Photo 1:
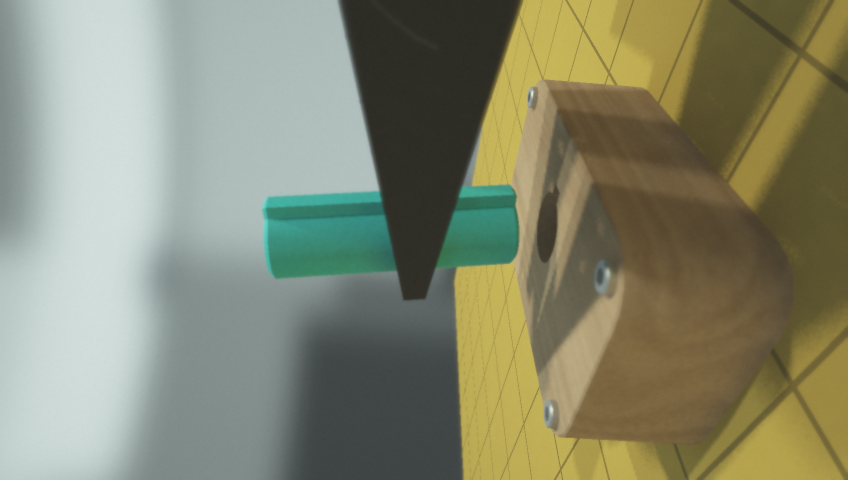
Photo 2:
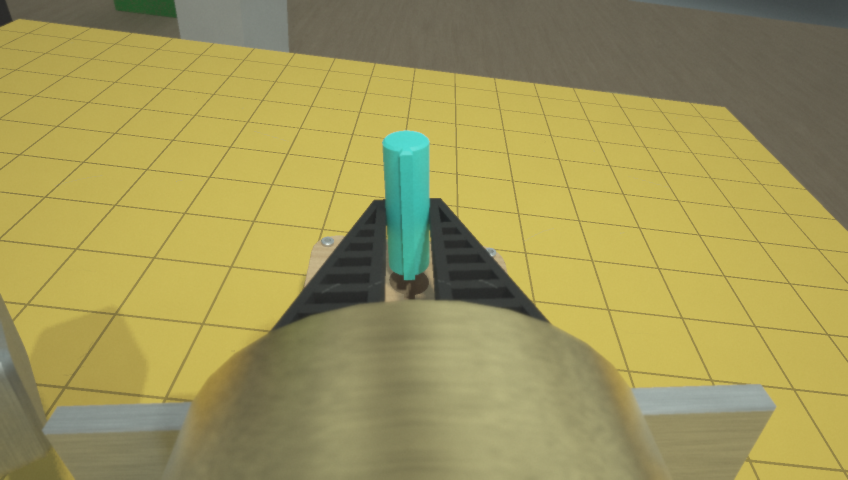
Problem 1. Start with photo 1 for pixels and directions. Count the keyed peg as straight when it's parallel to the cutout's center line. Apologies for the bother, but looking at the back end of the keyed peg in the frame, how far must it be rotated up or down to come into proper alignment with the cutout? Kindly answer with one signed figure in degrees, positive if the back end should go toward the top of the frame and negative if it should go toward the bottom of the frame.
+7°
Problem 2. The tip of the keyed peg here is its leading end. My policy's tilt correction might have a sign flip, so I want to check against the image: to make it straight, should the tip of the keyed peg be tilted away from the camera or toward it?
The tip should be tilted toward the camera.
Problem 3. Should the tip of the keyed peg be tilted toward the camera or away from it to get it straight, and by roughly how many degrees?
Toward the camera, 3°
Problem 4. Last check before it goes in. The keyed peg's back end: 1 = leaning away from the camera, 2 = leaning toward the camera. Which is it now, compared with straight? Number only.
2
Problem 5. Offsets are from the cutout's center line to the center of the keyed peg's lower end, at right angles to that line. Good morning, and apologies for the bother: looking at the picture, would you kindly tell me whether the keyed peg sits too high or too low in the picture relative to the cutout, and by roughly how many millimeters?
Too low, by 1 mm
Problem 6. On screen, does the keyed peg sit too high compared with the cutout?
No
